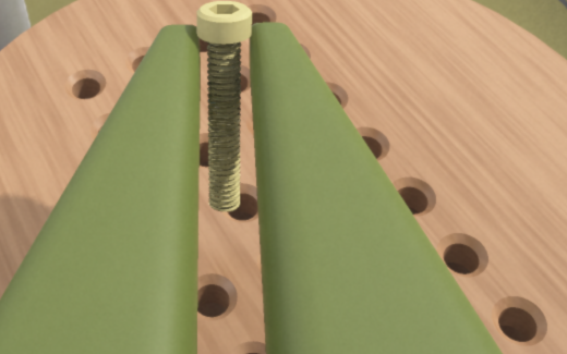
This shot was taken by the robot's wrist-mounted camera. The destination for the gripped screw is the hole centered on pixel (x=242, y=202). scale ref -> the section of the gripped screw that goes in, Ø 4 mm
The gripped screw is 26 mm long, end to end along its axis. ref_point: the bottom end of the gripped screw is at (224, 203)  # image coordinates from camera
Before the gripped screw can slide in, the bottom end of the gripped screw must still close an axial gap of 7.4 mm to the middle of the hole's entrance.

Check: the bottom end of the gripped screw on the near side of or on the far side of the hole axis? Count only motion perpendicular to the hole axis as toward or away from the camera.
near side

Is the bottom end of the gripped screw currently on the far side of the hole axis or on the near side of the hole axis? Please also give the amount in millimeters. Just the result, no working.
near side, 5.3 mm

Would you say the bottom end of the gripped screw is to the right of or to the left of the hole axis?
left

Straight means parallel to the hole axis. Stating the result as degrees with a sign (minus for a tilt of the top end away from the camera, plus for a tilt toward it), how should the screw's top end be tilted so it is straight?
+22°

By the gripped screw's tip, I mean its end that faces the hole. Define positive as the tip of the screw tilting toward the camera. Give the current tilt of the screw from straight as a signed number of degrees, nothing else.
22

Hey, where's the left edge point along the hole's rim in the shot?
(225, 202)

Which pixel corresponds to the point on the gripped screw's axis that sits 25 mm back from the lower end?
(224, 15)

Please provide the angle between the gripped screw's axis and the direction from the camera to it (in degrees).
56°

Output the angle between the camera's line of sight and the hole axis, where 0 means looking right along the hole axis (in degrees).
35°

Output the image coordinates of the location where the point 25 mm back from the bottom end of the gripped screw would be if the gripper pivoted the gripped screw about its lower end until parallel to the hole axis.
(221, 63)

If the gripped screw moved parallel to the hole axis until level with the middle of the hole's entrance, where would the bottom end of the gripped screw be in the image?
(225, 236)
